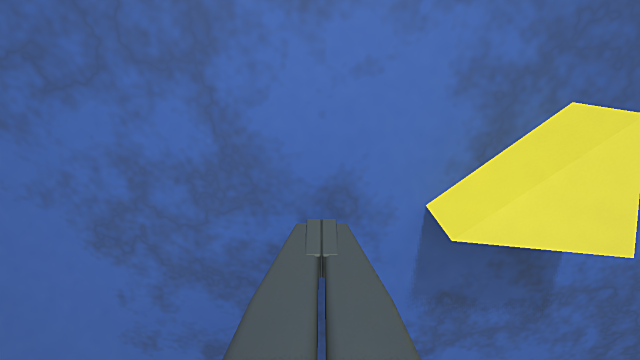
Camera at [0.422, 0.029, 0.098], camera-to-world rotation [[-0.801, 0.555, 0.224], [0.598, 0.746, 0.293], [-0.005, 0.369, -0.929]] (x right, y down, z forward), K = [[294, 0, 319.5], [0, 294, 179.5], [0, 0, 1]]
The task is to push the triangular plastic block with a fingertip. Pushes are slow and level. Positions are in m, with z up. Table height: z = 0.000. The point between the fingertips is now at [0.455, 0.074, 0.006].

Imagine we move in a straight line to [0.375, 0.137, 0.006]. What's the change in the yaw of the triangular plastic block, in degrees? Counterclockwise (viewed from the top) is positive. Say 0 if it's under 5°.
0

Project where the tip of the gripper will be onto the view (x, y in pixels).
[601, 238]

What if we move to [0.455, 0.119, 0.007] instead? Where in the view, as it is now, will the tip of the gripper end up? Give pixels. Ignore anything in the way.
[388, 309]
